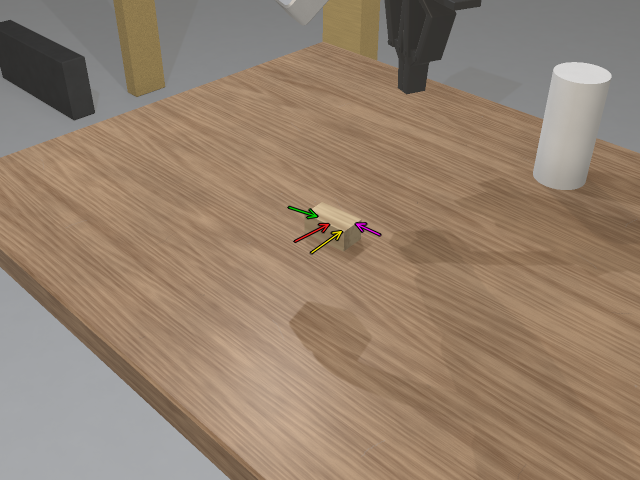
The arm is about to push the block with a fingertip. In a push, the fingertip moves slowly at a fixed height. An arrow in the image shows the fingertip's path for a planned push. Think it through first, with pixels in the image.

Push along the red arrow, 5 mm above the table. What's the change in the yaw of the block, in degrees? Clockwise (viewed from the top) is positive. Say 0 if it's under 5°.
Center of mass: (332, 226)
Path: (295, 241) to (328, 224)
Looking along the push, its line passes 10 mm left of the center of mass.
Pushing on the left turns it clockwise.
Answer: 26
